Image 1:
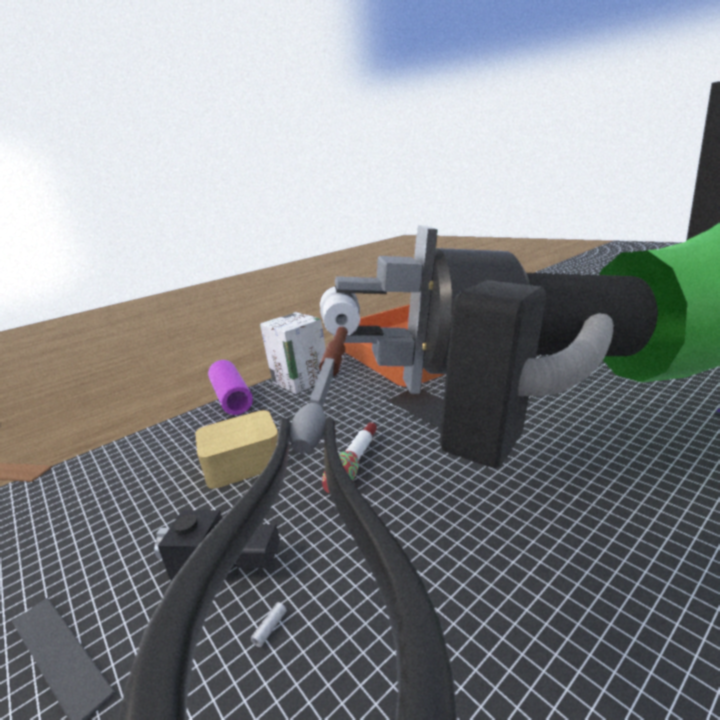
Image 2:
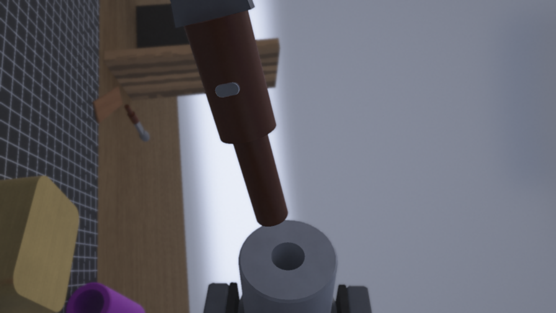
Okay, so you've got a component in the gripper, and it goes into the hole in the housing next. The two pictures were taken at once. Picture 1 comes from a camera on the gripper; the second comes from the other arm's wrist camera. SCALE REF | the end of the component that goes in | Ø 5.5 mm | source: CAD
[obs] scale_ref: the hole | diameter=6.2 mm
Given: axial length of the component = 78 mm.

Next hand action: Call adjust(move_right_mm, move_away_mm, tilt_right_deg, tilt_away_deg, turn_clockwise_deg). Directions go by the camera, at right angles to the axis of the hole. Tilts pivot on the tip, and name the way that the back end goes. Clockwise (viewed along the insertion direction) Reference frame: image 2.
adjust(2.6, 0.0, 12, -13, 0)
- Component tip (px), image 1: (342, 331)
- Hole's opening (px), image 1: (341, 319)
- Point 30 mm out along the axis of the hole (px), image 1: (344, 338)
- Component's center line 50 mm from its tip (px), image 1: (319, 394)
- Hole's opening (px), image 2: (287, 255)
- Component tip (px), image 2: (272, 216)
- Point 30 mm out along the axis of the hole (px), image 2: (289, 116)
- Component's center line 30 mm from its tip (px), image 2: (220, 33)
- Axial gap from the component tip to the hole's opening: 10.5 mm
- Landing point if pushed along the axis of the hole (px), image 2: (273, 255)
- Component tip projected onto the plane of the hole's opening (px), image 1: (341, 324)

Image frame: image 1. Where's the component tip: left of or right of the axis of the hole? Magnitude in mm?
Left, 0.4 mm
